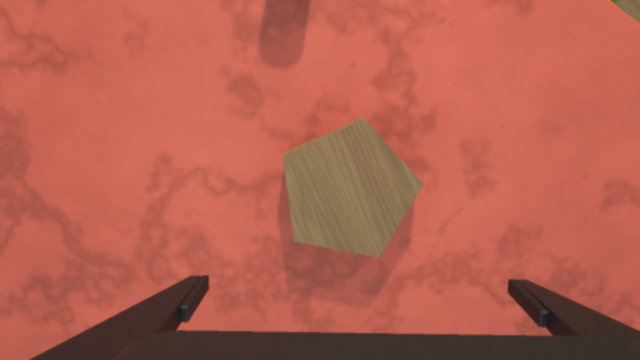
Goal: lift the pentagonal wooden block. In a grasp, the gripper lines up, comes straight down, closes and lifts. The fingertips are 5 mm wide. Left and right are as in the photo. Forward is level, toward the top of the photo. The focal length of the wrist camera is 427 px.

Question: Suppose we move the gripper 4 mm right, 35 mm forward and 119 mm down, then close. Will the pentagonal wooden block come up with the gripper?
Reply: No.

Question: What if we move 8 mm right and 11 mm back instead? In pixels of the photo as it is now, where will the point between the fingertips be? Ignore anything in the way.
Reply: (382, 315)
